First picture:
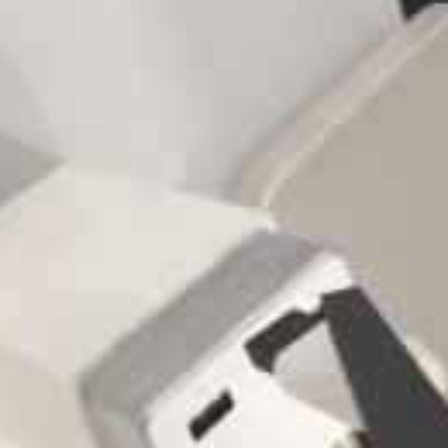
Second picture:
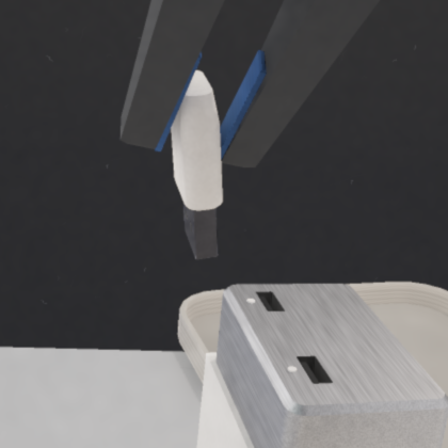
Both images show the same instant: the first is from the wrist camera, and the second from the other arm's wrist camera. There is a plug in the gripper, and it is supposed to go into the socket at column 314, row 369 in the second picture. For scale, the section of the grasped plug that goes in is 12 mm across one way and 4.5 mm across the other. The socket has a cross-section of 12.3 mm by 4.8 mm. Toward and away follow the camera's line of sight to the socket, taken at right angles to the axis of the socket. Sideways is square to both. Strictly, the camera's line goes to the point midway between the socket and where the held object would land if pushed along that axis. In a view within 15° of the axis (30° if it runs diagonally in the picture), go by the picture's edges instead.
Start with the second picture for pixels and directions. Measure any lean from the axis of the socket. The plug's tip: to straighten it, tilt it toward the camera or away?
Toward, by 11.7°.
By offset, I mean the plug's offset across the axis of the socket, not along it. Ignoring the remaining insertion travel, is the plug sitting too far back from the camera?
No.
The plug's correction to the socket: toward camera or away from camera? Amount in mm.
Away from camera, 8 mm.
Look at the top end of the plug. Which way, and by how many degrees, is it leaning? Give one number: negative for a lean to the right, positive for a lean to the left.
+6.2°
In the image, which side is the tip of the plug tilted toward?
Right
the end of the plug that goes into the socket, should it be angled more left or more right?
left
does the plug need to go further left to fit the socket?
no
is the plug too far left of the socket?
yes
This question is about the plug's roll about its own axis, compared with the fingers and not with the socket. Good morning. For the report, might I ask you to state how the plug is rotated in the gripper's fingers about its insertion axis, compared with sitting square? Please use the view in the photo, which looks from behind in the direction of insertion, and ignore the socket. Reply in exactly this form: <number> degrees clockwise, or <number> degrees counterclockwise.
3.1 degrees counterclockwise
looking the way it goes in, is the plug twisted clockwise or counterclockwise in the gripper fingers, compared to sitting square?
counterclockwise
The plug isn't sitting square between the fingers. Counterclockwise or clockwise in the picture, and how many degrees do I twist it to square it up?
Clockwise, 3.1°
